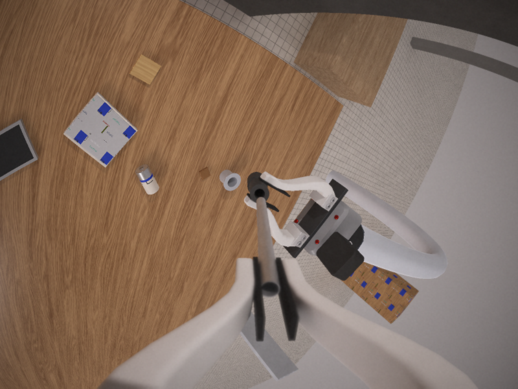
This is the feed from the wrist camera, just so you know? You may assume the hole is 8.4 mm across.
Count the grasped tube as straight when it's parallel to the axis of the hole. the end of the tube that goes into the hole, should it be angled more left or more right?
left

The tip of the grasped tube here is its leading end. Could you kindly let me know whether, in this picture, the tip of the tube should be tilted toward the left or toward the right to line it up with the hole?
The tip should be tilted toward the left.

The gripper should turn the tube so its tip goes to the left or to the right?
So the tip goes to the left.

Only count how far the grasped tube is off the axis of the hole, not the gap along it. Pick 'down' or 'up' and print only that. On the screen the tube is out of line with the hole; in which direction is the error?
down

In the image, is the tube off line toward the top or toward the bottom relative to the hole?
Toward the bottom
